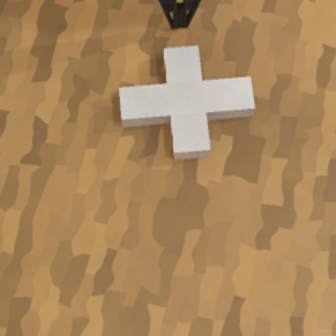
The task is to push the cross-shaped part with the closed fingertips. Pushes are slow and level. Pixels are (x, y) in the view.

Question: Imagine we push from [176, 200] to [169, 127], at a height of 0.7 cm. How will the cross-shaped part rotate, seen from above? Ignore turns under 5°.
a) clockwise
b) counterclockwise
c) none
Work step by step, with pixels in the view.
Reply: In the view, it goes mostly up.
The center of mass is at [186, 101].
The push's line passes left of the center of mass.
Pushing up, left of the center of mass, turns it clockwise.
Answer: a
